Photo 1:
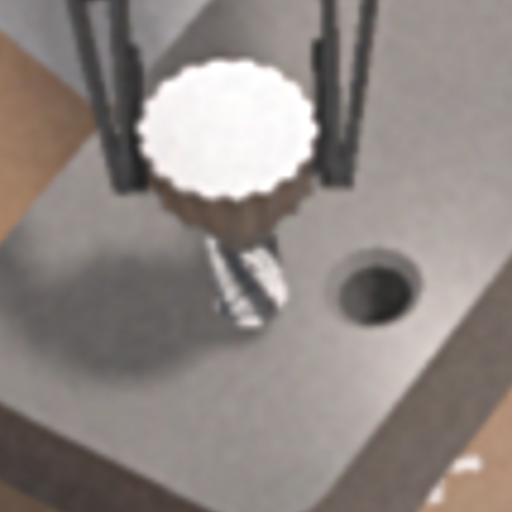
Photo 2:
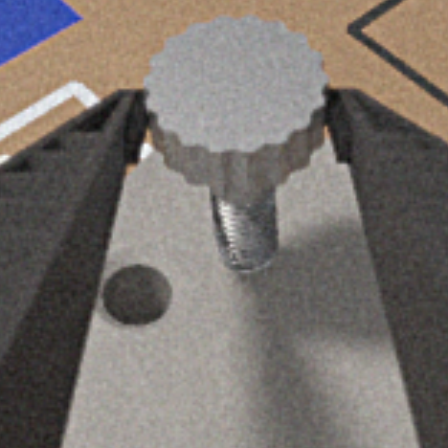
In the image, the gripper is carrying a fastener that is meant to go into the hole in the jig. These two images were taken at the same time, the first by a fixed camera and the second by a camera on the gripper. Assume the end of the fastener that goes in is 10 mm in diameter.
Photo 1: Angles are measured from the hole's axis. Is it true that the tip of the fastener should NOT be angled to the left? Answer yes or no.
yes
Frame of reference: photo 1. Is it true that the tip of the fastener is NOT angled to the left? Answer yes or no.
no
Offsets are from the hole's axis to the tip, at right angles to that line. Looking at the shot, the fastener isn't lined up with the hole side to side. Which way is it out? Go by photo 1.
Left
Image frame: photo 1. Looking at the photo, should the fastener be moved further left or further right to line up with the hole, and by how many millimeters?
Further right, 17.8 mm
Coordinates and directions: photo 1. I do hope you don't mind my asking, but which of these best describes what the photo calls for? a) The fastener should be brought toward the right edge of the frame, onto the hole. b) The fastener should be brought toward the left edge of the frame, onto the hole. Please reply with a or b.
a
